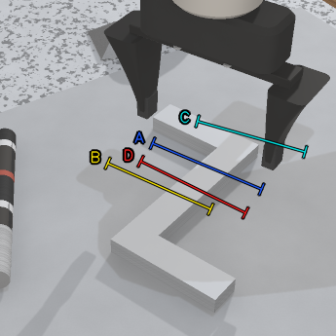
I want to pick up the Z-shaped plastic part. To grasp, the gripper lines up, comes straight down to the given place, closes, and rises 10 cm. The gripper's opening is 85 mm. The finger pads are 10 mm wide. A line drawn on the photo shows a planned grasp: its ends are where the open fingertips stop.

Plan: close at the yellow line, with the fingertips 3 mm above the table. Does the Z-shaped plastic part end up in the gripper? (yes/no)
yes
